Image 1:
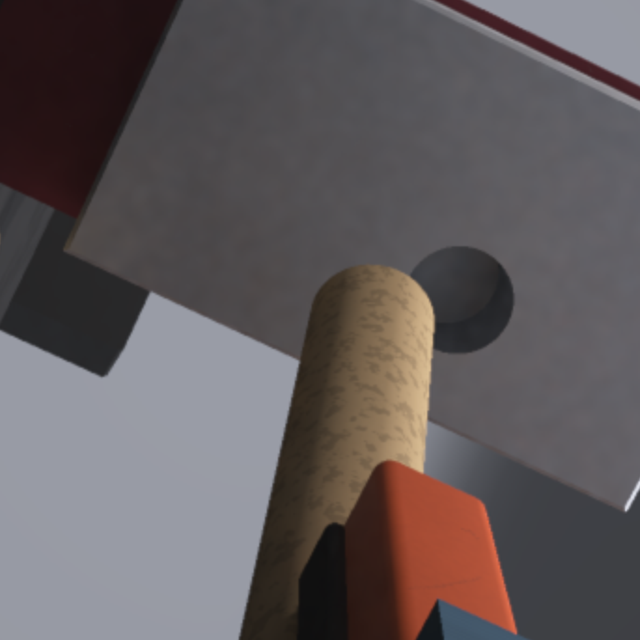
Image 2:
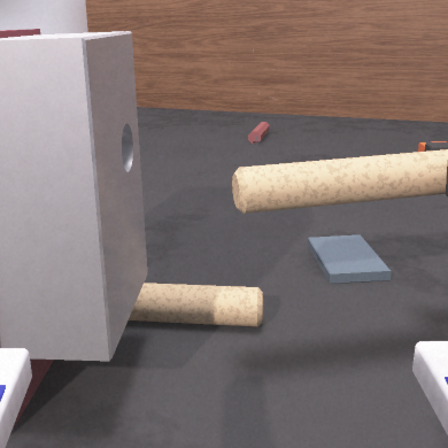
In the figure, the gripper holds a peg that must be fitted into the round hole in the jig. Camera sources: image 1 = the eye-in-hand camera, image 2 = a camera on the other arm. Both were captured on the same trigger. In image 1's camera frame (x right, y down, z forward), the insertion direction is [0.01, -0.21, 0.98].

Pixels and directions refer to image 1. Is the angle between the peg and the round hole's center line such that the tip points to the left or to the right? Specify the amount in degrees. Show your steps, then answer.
Tip at (372, 313)
30 mm back along its center line: (356, 429)
If it were straight, that would be at (383, 373)
The difference has a component of 26.9 px to the left
At about 8.68 px/mm, that's 26.9 / 8.68 = 3.1 mm
Its rear end leans asin(3.1 / 30) = 6° that way, so its tip points to the right
Answer: 6 degrees right

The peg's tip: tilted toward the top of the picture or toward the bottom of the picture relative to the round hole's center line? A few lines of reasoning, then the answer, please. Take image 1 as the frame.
Tip at (372, 313)
30 mm back along its center line: (356, 429)
If it were straight, that would be at (383, 373)
The difference has a component of 57.8 px toward the bottom of the picture
At about 8.36 px/mm, that's 57.8 / 8.36 = 6.9 mm
Its rear end leans asin(6.9 / 30) = 13° that way, so its tip points toward the top of the picture
Answer: Up

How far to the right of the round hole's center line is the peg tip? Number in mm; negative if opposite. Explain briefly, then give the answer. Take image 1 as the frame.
Tip at (372, 313), round hole at (458, 300)
Gap along the axis ≈ 37.5 mm
Pushed straight in, it lands at (362, 257)
Its miss has a component of 96.9 px to the left
Scale that way ≈ 6.52 px/mm
Offset = 96.9 / 6.52 = 14.9 mm
Answer: -14.9

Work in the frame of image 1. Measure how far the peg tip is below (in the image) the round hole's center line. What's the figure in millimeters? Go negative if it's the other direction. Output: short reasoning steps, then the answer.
Tip at (372, 313), round hole at (458, 300)
Gap along the axis ≈ 37.5 mm
Pushed straight in, it lands at (362, 257)
Its miss has a component of 42.6 px toward the top of the picture
Scale that way ≈ 6.37 px/mm
Offset = 42.6 / 6.37 = 6.7 mm
Answer: -6.7

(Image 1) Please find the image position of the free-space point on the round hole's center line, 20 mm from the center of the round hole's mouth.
(471, 331)

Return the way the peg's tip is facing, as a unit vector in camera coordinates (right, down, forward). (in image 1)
[0.11, -0.43, 0.89]

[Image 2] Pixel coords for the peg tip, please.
(235, 190)

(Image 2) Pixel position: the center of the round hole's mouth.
(127, 147)

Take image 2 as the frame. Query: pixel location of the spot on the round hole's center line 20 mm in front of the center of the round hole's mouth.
(184, 146)

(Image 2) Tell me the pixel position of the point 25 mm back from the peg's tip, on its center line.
(304, 184)

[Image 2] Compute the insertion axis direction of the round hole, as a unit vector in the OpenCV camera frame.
[-0.99, 0.02, 0.12]

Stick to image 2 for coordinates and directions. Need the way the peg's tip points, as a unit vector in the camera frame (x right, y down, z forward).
[-0.99, 0.08, -0.13]

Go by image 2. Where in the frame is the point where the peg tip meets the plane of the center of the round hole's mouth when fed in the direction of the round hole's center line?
(131, 191)

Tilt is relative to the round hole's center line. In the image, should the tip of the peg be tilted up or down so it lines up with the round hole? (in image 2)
up

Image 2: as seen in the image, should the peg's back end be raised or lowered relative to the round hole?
it should be lowered.
